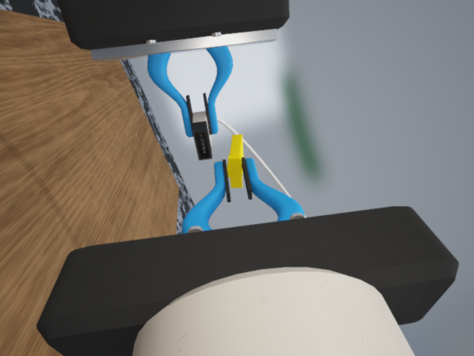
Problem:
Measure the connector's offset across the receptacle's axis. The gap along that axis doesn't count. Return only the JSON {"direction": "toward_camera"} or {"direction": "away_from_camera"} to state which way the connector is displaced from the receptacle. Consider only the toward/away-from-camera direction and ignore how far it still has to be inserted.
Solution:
{"direction": "toward_camera"}

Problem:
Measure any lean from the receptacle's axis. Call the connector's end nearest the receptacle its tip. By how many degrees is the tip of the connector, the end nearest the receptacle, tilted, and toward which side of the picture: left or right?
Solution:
10.1° to the right

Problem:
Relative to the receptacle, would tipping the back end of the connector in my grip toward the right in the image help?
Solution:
Yes

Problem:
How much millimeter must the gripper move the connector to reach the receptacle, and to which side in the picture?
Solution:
20 mm to the left
